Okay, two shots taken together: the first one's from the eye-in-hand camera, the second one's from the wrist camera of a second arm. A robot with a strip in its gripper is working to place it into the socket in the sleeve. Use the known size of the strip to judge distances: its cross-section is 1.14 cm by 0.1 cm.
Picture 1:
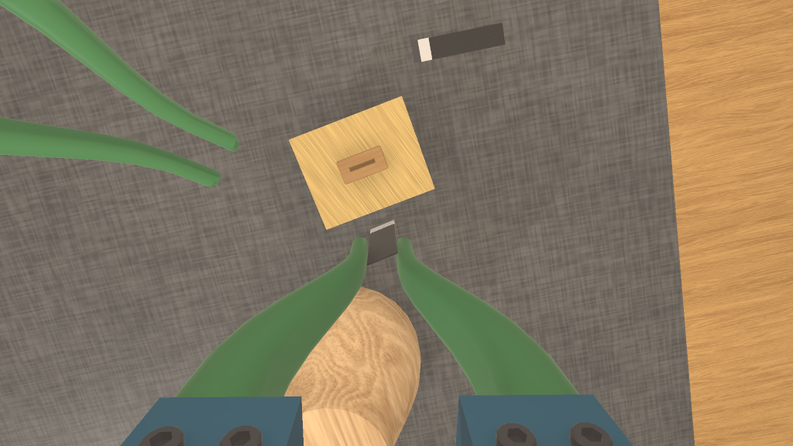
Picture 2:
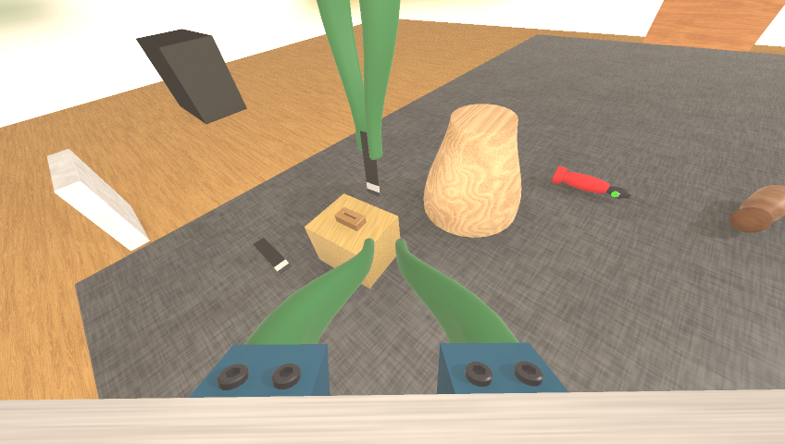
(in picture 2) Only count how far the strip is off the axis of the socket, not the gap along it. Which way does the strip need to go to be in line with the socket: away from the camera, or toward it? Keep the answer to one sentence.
It needs to go toward the camera.

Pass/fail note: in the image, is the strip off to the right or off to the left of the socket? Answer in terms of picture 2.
Off to the right

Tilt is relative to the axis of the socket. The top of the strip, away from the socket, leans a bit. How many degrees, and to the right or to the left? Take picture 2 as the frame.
2.9° to the right

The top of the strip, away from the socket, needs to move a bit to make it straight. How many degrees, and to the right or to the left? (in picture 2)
2.9° to the left

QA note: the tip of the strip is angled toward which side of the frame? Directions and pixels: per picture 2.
Left

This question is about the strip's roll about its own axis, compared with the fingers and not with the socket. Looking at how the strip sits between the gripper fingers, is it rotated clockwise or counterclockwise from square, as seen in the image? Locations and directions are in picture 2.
Counterclockwise
